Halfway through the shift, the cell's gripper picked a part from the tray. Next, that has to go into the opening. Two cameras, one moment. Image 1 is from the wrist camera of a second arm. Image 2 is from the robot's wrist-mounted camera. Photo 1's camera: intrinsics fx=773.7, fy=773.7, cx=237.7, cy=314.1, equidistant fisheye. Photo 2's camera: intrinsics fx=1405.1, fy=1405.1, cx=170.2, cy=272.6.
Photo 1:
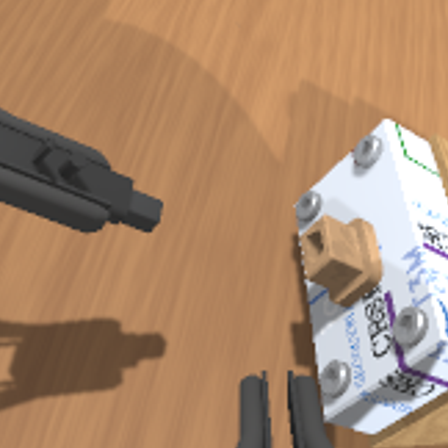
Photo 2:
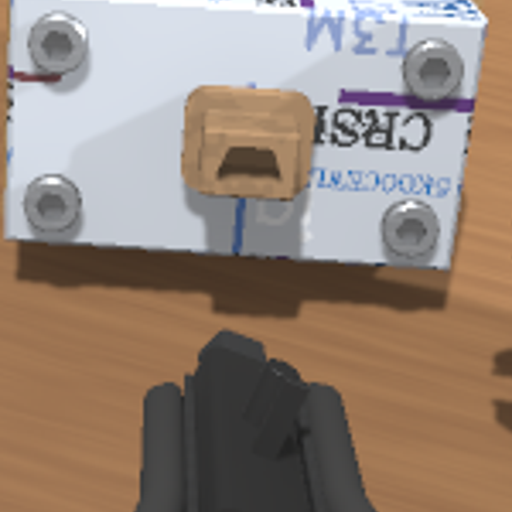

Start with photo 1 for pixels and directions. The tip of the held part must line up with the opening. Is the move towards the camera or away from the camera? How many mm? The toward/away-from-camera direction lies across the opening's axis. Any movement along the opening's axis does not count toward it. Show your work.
Photo 1: tip at (157, 215), opening at (314, 246)
Photo 2: tip at (236, 349), opening at (249, 166)
Let g be the gap along the axis, d the offset away from photo 1's camera, and s the offset downward in photo 1
s ≈ 5.5 mm
In photo 1 it looks 26.1 mm out along the axis: 0.84 g + 0.55 d - 0.01 s = 26.1
In photo 2 it looks -3.0 mm across the axis (right is positive): -0.86 d + 0.51 s = -3.0
Solving: g = 26.7 mm, d = 6.8 mm
So: 6.8 mm towards
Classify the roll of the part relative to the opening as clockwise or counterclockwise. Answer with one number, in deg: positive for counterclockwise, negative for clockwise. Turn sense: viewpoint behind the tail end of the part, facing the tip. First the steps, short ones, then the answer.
Across its tip, its midline runs from (154, 229) to (159, 200)
Matched to the opening, that would run from (157, 227) to (157, 203)
So it's rolled about 18° clockwise
So: -18
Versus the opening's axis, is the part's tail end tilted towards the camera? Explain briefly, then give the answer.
If it were straight, the part would be seen about 68° from end-on
It's seen about 67° from end-on
Its tail end leans 68 - 67 = 1° towards the camera, so its tip points away from the camera
So: yes
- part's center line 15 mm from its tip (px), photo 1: (77, 183)
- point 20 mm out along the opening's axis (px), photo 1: (219, 205)
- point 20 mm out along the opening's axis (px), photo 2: (257, 234)
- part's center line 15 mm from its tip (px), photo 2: (244, 427)
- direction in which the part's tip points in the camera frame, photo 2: [0.00, -0.37, 0.93]
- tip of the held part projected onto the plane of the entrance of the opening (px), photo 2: (229, 240)
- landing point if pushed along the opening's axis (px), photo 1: (284, 266)
